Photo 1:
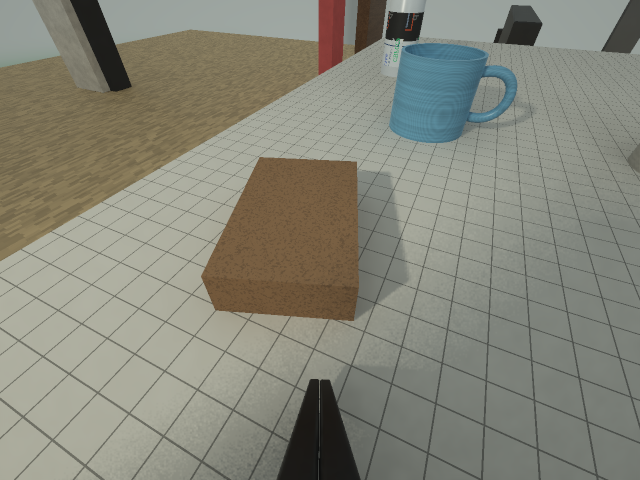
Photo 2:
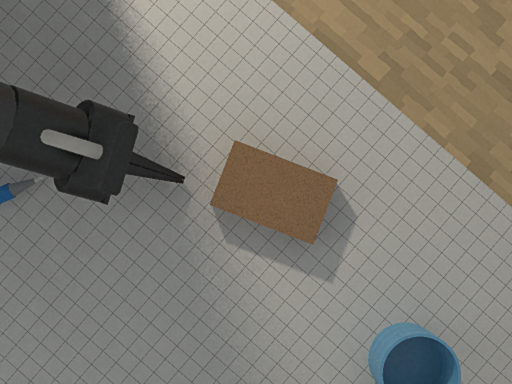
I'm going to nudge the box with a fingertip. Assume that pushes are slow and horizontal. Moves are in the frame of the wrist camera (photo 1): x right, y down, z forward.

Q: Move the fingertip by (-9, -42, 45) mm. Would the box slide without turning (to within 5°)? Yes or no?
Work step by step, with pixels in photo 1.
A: The push goes from (319, 392) to (304, 277).
In photo 1, it goes mostly up.
The center of mass is at (297, 223). Projected to the push's height, it's at (298, 230).
The push's line passes through the center of mass.
Pushing up, through the center of mass, slides it with almost no turn.
Answer: Yes
